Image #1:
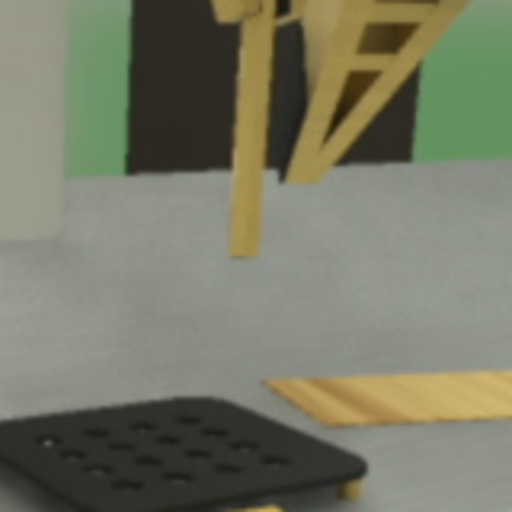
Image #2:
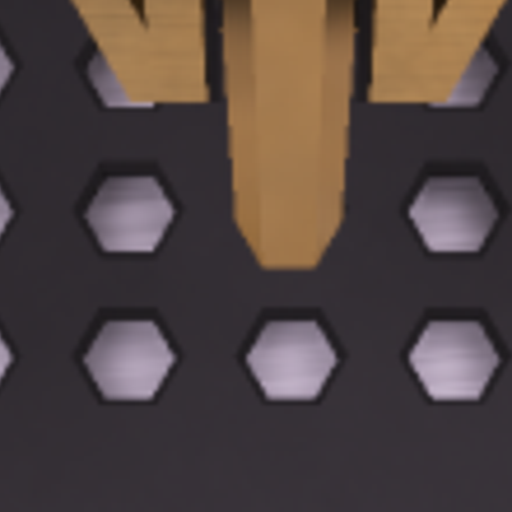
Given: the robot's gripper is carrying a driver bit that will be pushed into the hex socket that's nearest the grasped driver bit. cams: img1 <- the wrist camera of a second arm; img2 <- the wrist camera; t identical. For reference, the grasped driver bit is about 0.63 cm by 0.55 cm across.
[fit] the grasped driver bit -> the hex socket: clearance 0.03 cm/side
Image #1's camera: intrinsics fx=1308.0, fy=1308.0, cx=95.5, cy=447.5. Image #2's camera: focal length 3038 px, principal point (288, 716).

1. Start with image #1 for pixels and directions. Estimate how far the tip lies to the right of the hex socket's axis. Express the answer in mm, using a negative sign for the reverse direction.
+0.2
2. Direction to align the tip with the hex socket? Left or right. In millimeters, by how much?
Left, 0.2 mm
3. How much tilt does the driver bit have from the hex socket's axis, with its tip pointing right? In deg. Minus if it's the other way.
0
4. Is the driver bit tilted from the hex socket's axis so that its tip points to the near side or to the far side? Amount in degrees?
0°
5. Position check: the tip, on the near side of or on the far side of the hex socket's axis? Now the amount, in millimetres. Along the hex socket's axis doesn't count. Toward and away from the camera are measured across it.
Near side, 0.1 mm
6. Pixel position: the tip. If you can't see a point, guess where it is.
(242, 256)
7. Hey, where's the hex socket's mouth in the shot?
(228, 467)
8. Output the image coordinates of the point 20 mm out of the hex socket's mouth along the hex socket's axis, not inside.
(233, 373)
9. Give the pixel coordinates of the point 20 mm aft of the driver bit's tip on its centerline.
(249, 152)
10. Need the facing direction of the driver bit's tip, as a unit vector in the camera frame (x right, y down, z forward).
[-0.03, 0.95, 0.30]
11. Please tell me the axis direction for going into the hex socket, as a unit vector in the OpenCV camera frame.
[-0.03, 0.95, 0.30]
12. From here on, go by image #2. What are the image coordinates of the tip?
(288, 223)
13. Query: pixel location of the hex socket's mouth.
(291, 355)
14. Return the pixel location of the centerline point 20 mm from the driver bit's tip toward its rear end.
(288, 137)
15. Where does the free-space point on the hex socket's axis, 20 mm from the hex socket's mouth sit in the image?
(289, 300)
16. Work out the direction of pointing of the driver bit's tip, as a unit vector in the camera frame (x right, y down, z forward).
[0.00, 0.07, 1.00]
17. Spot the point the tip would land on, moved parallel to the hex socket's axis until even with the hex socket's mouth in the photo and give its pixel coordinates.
(292, 358)
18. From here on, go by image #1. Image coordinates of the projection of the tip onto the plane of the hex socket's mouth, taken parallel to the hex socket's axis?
(229, 467)
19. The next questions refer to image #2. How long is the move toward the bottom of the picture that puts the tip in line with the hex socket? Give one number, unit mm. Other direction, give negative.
-0.2
